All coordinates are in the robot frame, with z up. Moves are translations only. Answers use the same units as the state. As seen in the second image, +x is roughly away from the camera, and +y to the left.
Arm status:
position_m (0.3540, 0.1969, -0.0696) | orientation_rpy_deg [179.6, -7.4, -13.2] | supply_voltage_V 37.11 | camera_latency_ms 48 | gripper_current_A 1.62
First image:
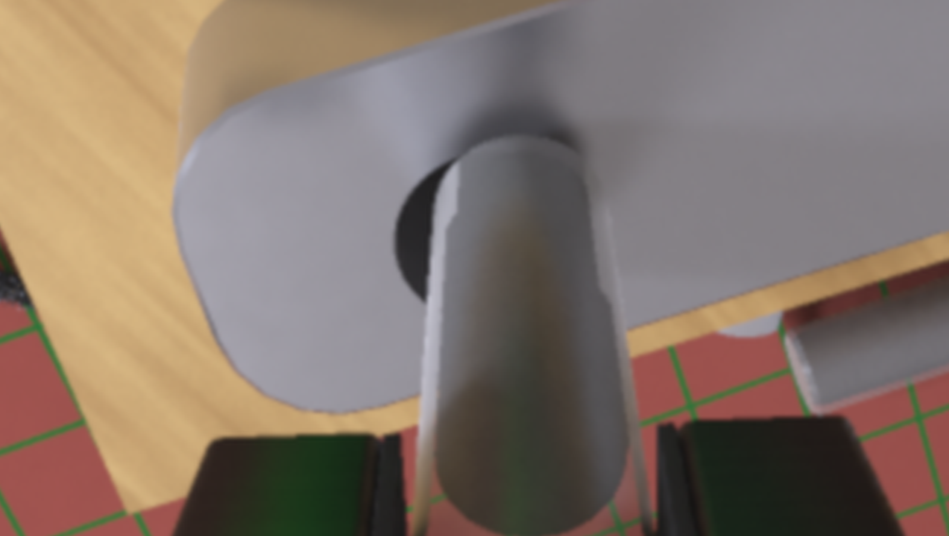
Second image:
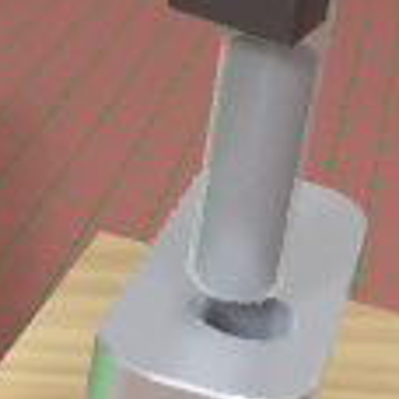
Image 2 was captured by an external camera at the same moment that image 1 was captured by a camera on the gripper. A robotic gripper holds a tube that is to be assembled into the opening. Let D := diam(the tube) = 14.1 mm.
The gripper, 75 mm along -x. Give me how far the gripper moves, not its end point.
(-0.0750, 0.0000, 0.0000)
